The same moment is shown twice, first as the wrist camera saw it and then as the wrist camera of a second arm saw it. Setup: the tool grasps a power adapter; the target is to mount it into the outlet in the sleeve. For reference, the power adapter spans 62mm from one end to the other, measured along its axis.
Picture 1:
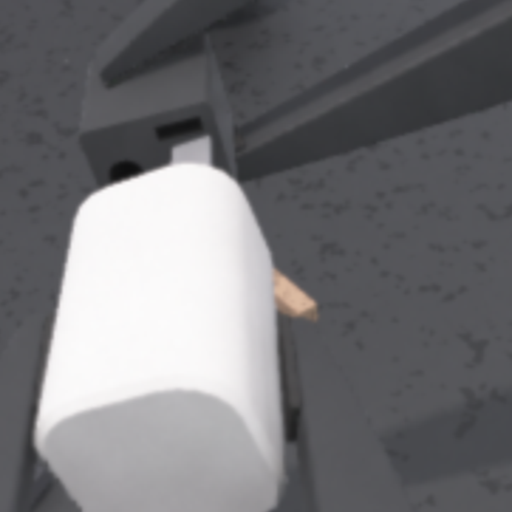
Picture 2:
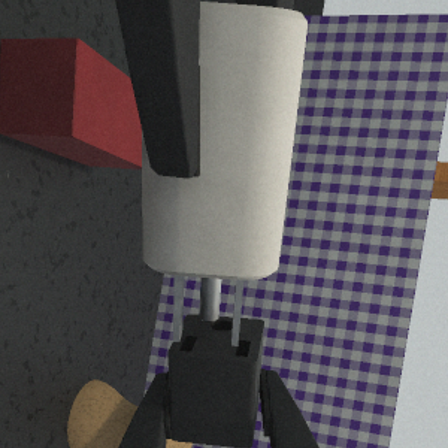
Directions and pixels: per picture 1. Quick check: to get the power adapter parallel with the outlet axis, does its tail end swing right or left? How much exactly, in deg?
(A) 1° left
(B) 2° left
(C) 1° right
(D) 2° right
D
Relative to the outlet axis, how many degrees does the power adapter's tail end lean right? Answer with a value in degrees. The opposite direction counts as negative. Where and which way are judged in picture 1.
-2
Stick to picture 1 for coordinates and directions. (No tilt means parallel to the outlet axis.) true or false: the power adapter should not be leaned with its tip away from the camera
true
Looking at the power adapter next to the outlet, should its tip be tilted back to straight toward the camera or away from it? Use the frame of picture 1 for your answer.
Its tip should be tilted back toward the camera.
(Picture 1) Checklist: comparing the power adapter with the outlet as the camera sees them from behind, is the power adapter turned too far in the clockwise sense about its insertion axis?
No
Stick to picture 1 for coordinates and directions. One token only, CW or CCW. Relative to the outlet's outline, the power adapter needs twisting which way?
CW
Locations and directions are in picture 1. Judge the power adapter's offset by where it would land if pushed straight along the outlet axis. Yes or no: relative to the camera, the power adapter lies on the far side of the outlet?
Yes
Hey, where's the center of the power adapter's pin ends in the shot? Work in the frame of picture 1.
[178, 184]
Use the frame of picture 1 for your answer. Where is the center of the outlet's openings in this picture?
[159, 167]
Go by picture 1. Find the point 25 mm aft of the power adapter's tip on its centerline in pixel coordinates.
[172, 279]
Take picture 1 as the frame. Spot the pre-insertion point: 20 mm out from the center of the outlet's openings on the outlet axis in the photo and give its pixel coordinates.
[157, 242]
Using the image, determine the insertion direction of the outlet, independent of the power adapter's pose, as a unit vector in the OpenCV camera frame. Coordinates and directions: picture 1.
[0.02, -0.69, 0.73]
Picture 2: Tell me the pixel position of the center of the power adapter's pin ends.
[207, 329]
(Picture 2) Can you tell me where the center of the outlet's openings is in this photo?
[219, 336]
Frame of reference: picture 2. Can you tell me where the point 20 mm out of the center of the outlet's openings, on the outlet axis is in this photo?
[220, 254]
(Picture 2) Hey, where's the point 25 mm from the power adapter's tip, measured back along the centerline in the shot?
[213, 221]
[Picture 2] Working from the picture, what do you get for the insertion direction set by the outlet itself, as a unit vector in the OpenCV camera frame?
[-0.02, 0.87, 0.49]
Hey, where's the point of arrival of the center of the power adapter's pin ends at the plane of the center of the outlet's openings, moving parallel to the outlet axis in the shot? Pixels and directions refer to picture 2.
[207, 339]
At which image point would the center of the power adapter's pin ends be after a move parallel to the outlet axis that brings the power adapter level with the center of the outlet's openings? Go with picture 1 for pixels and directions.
[178, 175]
